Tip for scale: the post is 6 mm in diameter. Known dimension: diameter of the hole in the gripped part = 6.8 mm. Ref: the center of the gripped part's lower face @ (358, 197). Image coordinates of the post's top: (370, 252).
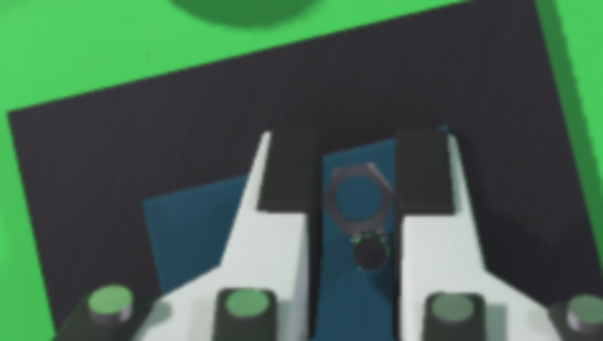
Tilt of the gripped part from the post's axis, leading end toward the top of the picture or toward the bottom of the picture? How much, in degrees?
6° down
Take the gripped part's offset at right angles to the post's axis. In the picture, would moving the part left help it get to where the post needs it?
No
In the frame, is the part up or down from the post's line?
It's up from the line in the frame.
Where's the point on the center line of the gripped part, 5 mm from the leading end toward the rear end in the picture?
(358, 198)
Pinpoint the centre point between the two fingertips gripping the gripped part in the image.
(358, 191)
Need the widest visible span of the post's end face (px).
38
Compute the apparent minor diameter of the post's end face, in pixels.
36
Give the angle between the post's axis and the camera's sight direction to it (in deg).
11
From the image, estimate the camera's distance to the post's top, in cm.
17.7 cm
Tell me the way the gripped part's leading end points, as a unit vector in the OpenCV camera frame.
[-0.01, 0.17, 0.99]
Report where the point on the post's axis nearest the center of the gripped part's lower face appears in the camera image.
(369, 261)
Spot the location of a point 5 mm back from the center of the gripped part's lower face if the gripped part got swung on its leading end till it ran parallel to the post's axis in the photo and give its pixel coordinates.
(358, 202)
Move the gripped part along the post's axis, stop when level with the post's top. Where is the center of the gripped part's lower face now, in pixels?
(359, 191)
